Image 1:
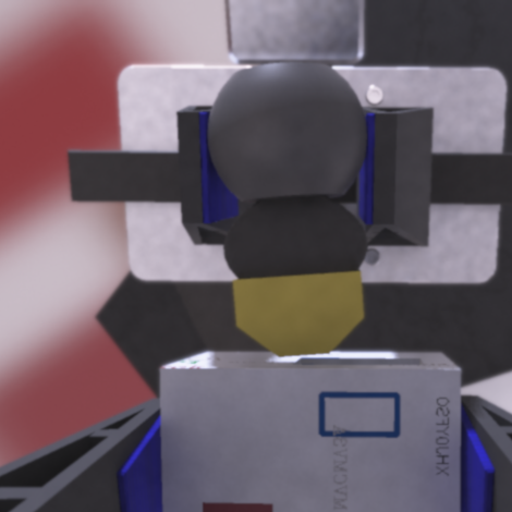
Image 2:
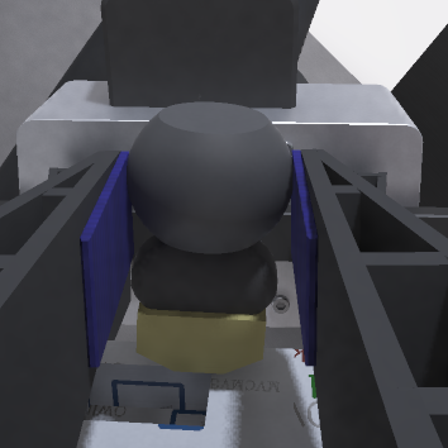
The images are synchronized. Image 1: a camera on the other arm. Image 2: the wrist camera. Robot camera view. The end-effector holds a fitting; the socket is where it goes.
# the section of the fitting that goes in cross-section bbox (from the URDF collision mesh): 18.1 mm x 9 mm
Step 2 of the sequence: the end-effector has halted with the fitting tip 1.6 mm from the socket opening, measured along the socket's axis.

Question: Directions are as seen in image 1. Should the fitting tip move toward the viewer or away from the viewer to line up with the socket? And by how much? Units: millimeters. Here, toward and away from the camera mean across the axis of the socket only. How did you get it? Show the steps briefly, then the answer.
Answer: Image 1: tip at [304, 353], socket at [359, 361]
Image 2: tip at [199, 363], socket at [142, 392]
Let g be the gap along the axis, d the offset away from image 1's camera, and s the offset to the right in image 1
s ≈ -8.3 mm
In image 1 it looks 1.1 mm out along the axis: 0.99 g + 0.1 d = 1.1
In image 2 it looks 2.8 mm out along the axis: 0.69 g - 0.71 d + 0.13 s = 2.8
Solving: g = 1.5 mm, d = -4.0 mm
So: 4.0 mm away
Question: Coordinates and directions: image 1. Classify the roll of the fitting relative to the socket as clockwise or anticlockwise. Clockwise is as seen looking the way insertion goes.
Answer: Anticlockwise
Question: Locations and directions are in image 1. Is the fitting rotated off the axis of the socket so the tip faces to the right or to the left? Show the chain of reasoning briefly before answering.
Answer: Tip at [304, 353]
30 mm back along its center line: [288, 148]
If it were straight, that would be at [303, 150]
The difference has a component of 14.1 px to the left
At about 6.87 px/mm, that's 14.1 / 6.87 = 2.1 mm
Its tail end leans asin(2.1 / 30) = 4° that way, so its tip points to the right
So: Right
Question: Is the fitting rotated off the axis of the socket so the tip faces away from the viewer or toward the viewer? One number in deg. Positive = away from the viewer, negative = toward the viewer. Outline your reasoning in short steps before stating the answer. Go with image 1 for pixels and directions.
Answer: If it were straight, the fitting would be seen about 85° from end-on
It's seen about 81° from end-on
Its tail end leans 85 - 81 = 4° toward the viewer, so its tip points away from the viewer
So: 4
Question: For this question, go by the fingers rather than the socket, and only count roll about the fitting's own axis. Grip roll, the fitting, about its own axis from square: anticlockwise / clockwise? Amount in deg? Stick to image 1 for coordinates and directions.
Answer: 0°
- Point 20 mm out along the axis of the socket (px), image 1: [359, 232]
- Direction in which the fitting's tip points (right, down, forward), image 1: [0.07, 0.99, 0.12]
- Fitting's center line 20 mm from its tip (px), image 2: [206, 249]
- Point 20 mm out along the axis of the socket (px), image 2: [133, 282]
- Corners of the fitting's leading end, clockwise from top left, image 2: [176, 354], [224, 356], [223, 374], [174, 371]
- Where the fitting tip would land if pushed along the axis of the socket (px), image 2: [199, 371]
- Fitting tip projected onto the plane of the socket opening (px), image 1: [304, 364]
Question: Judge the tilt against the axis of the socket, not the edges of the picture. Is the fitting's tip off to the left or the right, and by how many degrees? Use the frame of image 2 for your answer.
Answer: The left, 4°
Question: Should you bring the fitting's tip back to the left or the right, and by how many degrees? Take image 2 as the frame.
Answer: The right, 4°
